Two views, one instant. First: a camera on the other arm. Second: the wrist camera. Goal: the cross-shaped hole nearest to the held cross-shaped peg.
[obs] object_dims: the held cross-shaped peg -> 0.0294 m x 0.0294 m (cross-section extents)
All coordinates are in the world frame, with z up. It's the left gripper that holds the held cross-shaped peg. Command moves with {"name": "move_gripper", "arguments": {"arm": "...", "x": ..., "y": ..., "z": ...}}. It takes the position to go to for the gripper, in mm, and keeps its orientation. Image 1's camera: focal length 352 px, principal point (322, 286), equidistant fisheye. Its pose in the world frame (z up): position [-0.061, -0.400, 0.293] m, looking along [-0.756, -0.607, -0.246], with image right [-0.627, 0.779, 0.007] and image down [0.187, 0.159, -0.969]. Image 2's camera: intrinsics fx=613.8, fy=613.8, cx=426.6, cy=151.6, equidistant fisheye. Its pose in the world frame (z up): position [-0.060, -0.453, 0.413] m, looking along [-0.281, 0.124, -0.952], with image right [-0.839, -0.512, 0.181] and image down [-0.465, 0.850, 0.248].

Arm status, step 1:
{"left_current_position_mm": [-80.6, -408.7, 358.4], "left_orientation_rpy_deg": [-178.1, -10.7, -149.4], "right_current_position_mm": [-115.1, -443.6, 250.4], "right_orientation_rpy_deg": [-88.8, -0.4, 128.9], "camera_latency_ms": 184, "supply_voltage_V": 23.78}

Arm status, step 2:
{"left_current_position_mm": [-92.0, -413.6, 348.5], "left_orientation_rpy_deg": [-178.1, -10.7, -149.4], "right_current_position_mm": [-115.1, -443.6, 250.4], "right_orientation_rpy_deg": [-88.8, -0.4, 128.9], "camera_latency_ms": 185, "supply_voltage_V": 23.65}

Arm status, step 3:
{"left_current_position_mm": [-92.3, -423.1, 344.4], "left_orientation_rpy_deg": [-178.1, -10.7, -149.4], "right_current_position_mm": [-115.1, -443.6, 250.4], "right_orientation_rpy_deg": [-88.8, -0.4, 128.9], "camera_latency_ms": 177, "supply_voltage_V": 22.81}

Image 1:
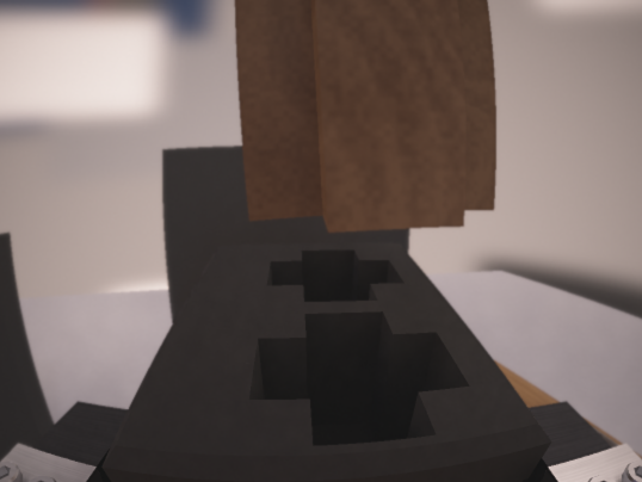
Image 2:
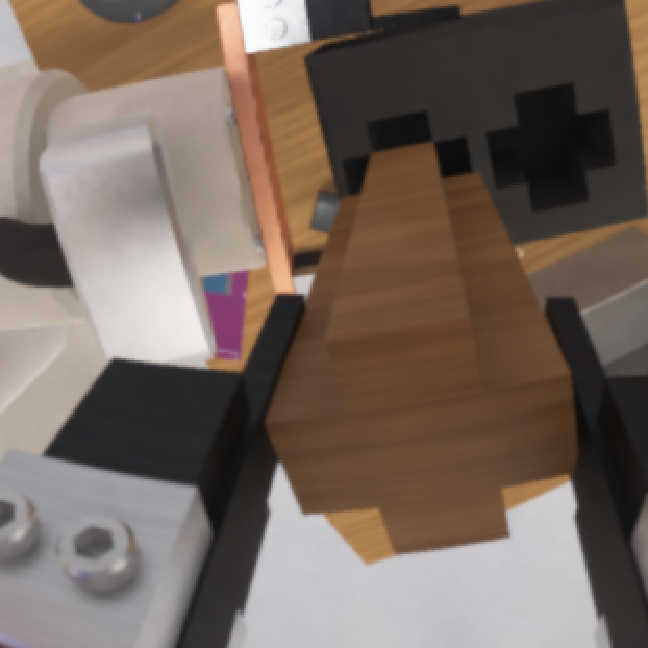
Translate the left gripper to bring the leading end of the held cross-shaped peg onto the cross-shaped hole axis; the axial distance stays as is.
{"name": "move_gripper", "arguments": {"arm": "left", "x": -90.4, "y": -422.2, "z": 344.0}}
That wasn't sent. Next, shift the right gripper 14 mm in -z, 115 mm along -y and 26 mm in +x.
{"name": "move_gripper", "arguments": {"arm": "right", "x": -89.1, "y": -558.6, "z": 236.4}}
